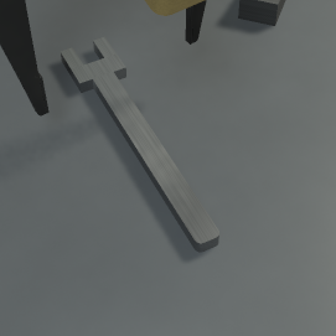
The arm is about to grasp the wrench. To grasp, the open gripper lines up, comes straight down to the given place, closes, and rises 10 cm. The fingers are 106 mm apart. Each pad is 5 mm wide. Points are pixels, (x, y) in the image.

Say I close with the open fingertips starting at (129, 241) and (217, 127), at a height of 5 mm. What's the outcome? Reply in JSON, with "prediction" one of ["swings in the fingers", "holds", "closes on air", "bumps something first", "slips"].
{"prediction": "swings in the fingers"}
